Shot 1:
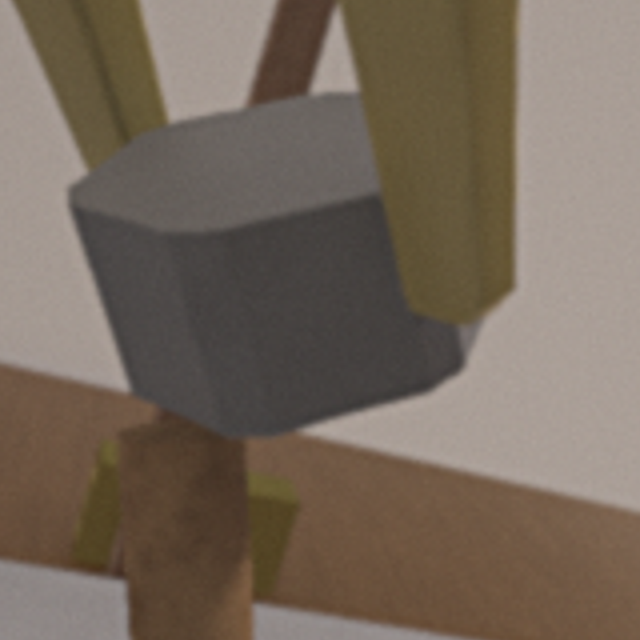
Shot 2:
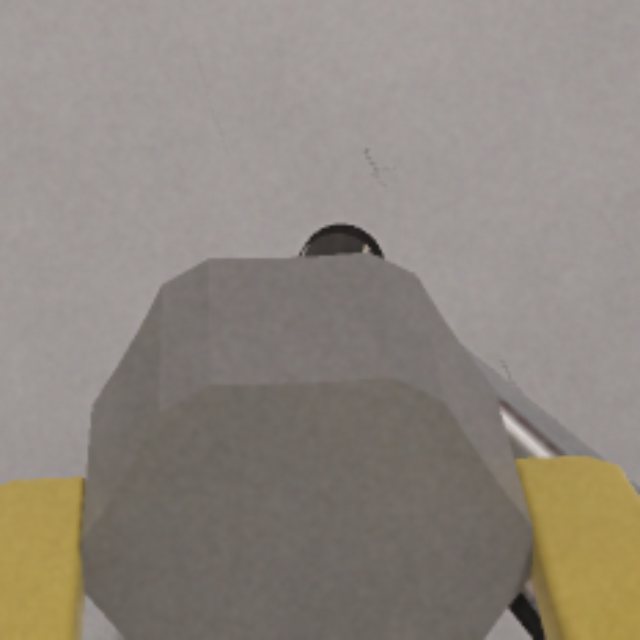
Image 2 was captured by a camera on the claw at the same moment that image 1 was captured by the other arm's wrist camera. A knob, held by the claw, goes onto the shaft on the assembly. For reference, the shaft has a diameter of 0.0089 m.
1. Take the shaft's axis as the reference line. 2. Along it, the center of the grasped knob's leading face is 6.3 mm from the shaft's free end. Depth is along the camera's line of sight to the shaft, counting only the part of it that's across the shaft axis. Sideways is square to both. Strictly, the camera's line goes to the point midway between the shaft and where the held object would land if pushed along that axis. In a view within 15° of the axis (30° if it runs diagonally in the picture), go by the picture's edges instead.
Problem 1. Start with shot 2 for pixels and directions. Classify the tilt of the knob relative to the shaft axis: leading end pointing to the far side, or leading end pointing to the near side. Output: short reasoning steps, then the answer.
Leading end at [293, 417]
10 mm back along its center line: [301, 508]
If it were straight, that would be at [277, 458]
The difference has a component of 38.8 px to the far side
At about 15.41 px/mm, that's 38.8 / 15.41 = 2.5 mm
Its rear end leans asin(2.5 / 10) = 14° that way, so its leading end points to the near side
Answer: near side

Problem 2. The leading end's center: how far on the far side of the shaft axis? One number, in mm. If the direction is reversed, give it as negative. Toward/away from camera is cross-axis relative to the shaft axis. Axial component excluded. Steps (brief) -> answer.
Shot 2: leading end at [293, 417], shaft at [236, 515]
Shot 1: leading end at [318, 339], shaft at [181, 431]
Let g be the gap along the axis, d the offset away from shot 2's camera, and s the offset to the right in shot 2
s ≈ 1.1 mm
In shot 2 it looks -7.5 mm out along the axis: 0.33 g + 0.94 d - 0.01 s = -7.5
In shot 1 it looks 6.3 mm out along the axis: 0.98 g - 0.03 d - 0.19 s = 6.3
Solving: g = 6.3 mm, d = -10.2 mm
Answer: -10.2

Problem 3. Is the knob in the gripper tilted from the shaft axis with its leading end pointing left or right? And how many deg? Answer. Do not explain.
15° left
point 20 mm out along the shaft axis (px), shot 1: [166, 155]
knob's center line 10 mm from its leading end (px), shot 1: [289, 218]
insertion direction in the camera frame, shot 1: [0.00, 0.99, 0.15]
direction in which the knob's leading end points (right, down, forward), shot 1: [0.09, 0.86, 0.49]
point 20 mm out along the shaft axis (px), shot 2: [193, 616]
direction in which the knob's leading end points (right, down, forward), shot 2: [0.01, -0.35, 0.94]
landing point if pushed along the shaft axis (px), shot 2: [302, 394]
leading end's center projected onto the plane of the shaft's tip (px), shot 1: [321, 420]
